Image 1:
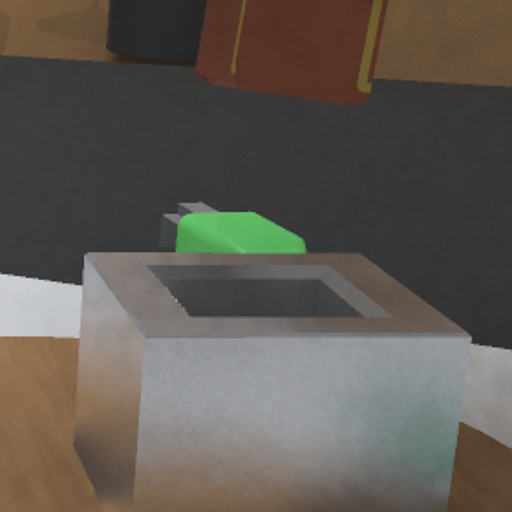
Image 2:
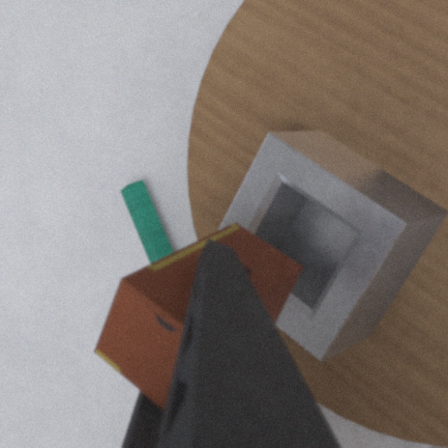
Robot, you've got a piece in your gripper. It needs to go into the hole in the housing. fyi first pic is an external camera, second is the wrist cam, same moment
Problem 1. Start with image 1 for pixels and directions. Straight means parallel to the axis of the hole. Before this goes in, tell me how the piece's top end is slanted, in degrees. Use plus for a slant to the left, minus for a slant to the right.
-5°
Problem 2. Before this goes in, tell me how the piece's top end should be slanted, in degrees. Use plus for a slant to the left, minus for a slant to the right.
+5°
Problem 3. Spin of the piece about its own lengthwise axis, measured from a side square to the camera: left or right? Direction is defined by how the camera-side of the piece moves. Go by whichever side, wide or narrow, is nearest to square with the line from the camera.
right
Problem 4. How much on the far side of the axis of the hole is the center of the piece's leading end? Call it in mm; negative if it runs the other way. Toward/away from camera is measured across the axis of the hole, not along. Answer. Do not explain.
4.4
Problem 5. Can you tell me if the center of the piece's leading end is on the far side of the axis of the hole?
yes
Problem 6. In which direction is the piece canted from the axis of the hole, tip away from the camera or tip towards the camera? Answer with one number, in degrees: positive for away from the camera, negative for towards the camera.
-7
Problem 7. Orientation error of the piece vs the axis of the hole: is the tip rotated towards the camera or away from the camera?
towards
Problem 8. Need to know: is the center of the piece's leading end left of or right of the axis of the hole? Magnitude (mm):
left, 0.6 mm
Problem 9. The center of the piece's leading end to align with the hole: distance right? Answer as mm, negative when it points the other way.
0.6
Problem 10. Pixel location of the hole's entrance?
(263, 289)
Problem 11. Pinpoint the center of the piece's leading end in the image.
(277, 93)
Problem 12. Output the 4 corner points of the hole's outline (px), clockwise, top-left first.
(159, 267), (320, 267), (376, 313), (200, 313)
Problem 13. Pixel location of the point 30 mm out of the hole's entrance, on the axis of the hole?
(288, 34)
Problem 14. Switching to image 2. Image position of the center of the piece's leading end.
(255, 275)
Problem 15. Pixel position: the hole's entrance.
(294, 245)
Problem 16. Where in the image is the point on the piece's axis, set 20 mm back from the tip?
(201, 308)
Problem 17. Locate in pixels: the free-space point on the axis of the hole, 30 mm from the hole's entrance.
(221, 264)
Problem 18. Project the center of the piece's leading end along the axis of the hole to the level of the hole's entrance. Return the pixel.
(308, 259)
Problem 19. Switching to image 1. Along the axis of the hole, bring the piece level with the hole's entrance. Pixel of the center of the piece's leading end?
(259, 280)
